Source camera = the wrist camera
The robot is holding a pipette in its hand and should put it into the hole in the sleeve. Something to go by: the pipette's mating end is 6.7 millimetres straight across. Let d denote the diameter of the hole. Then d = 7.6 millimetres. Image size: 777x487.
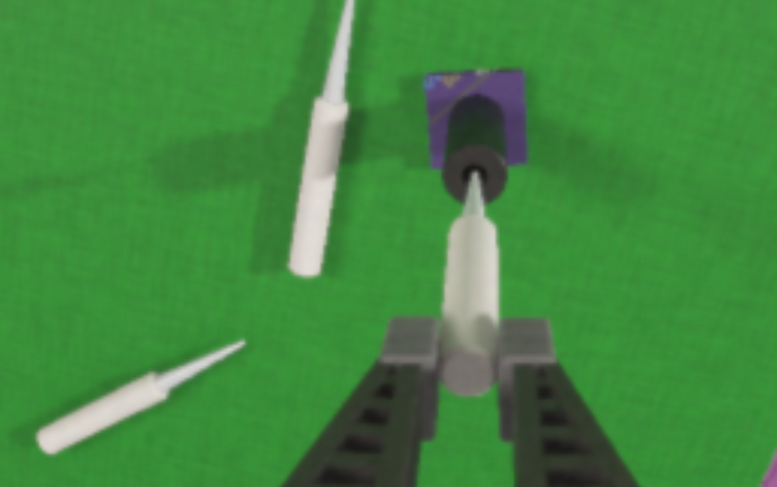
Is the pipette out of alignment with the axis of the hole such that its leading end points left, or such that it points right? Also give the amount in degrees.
0 deg
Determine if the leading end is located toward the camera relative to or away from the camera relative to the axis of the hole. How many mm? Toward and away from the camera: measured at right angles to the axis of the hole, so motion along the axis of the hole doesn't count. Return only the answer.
Toward, 3.2 mm
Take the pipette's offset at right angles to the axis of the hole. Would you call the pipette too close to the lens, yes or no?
Yes
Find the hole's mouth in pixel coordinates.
(474, 176)
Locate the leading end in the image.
(475, 174)
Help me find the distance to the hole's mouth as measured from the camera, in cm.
29.1 cm
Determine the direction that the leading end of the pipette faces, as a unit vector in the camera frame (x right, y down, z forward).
[0.00, -0.39, 0.92]
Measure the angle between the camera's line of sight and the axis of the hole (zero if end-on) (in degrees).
20 deg
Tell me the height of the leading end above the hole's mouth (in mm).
7.1 mm
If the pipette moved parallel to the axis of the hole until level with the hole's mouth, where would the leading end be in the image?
(475, 165)
